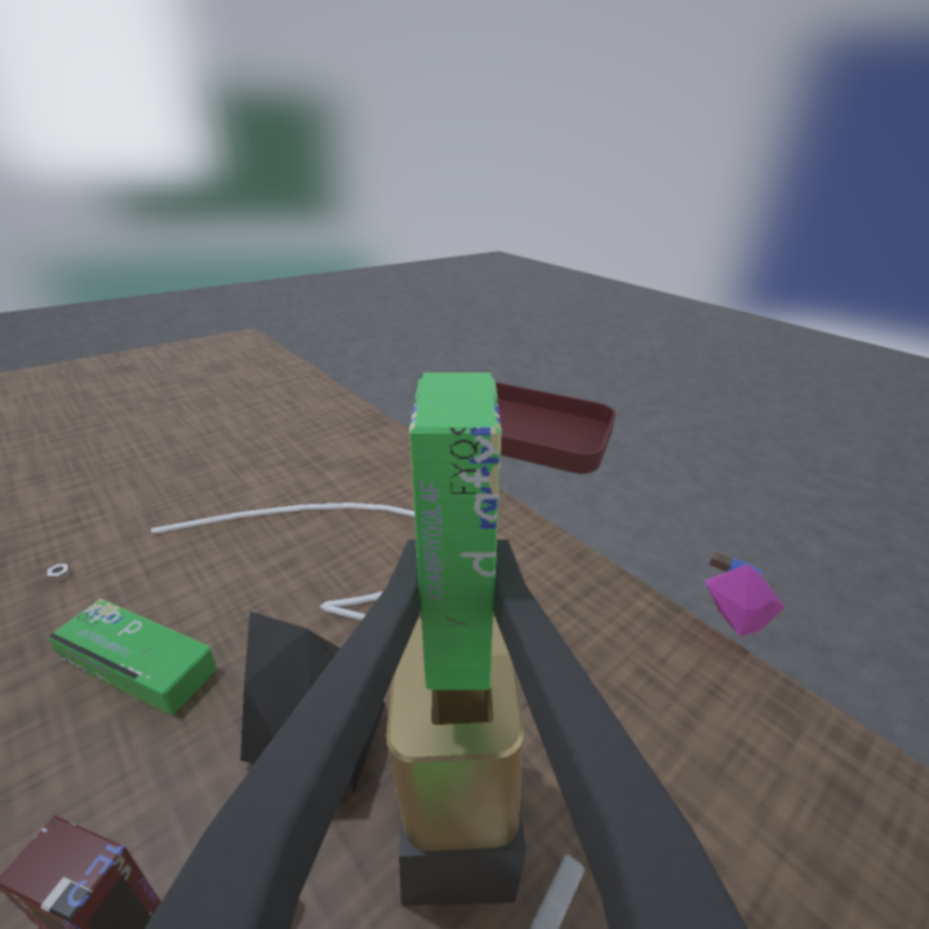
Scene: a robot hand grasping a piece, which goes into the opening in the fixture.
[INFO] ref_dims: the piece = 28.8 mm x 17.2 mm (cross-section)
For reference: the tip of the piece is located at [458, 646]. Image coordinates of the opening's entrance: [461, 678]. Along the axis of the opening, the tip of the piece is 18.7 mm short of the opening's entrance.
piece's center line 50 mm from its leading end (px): [457, 503]
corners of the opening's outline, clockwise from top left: [432, 640], [486, 637], [494, 722], [430, 725]
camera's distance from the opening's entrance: 17.5 cm
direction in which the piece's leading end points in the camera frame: [0.00, 0.85, 0.52]
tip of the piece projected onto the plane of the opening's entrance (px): [460, 687]
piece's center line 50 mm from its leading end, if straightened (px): [450, 505]
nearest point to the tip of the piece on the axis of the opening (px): [458, 637]

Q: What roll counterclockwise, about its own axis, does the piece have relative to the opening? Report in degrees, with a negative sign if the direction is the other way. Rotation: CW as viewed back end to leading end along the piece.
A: -2

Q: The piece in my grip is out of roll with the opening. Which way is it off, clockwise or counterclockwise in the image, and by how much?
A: Clockwise, by 2°.

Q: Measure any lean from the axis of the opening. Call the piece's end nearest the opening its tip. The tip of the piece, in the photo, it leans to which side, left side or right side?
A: left

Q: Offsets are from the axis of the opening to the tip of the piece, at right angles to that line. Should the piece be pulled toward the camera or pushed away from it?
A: pushed

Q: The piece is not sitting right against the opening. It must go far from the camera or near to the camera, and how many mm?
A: Far from the camera, by 3 mm.
